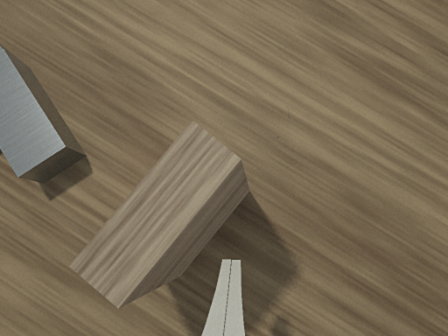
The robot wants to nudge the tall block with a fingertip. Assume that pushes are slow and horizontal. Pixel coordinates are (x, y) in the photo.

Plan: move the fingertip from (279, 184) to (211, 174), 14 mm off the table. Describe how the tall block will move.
It slides, and turns counterclockwise by about 25° (seen from above).
